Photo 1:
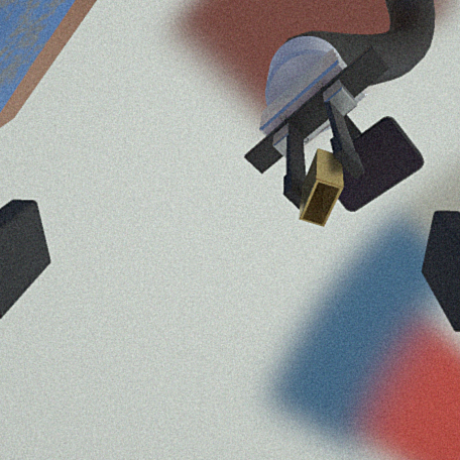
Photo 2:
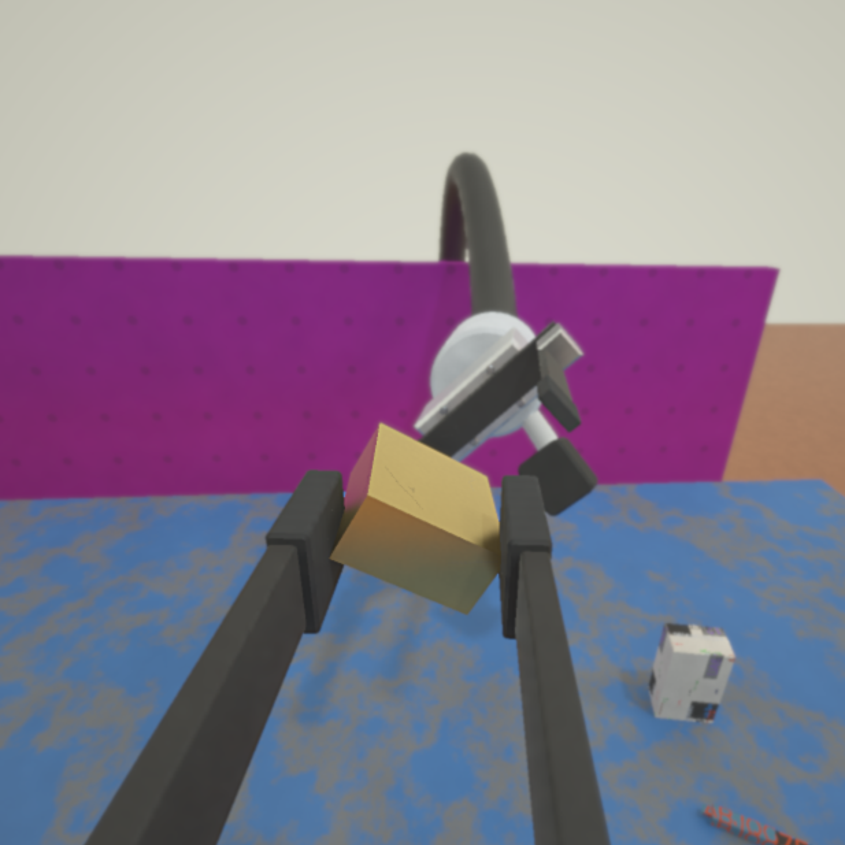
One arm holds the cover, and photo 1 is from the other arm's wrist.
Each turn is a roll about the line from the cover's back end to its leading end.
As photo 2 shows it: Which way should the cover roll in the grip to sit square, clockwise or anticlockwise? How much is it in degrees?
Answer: 30° anticlockwise
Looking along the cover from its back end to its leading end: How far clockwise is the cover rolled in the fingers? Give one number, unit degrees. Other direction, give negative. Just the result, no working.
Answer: 30
